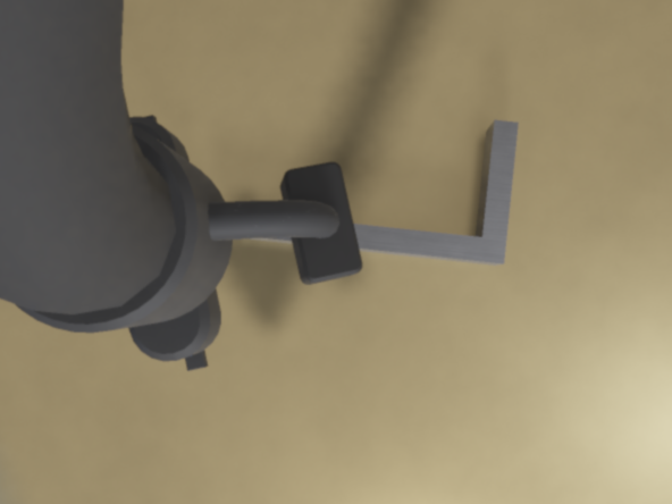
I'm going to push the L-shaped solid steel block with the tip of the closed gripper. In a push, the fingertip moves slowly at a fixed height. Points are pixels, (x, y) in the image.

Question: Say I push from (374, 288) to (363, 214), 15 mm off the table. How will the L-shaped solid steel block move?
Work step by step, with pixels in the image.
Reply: In the image, it goes mostly up.
The center of mass is at (405, 222).
The push's line passes left of the center of mass.
Pushing up, left of the center of mass, turns it clockwise.
Answer: It slides, and turns clockwise by about 20° (seen from above).
